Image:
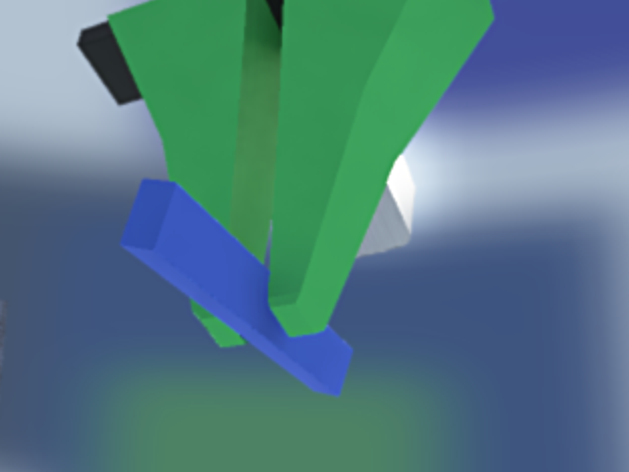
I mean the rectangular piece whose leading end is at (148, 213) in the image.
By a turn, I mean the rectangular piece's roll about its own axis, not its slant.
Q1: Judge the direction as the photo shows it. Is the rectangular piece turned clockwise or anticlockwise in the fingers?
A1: clockwise
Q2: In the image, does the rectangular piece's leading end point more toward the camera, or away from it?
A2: toward
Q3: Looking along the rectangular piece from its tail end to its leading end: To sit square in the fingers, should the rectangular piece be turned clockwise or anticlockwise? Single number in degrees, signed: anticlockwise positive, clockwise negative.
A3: -19
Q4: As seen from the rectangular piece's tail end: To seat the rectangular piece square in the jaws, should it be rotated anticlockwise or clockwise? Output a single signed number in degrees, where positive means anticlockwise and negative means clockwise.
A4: -19
